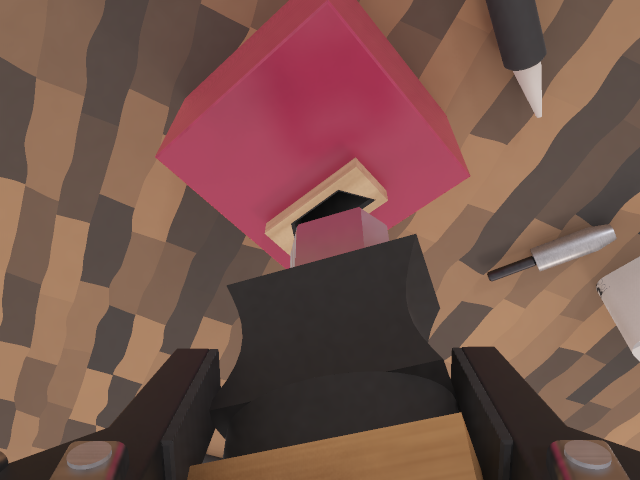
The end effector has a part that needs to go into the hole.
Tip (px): (333, 226)
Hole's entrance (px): (324, 217)
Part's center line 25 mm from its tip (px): (335, 302)
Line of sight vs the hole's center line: 35°
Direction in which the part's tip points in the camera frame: [0.00, -0.63, 0.78]
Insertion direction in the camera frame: [0.01, -0.60, 0.80]
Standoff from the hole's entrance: 16.3 mm
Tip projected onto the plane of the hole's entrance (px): (332, 189)
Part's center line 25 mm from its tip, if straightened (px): (333, 299)
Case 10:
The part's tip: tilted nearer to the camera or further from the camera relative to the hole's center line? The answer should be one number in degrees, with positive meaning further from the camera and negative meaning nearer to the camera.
-2
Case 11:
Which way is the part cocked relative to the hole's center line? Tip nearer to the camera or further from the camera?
Nearer
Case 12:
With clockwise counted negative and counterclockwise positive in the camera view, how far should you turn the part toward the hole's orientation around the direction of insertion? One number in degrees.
+21°
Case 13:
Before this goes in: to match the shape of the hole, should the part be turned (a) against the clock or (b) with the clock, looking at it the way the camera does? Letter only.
a
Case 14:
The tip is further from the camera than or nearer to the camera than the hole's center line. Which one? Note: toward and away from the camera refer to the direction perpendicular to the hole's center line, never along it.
Nearer
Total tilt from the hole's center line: 2°
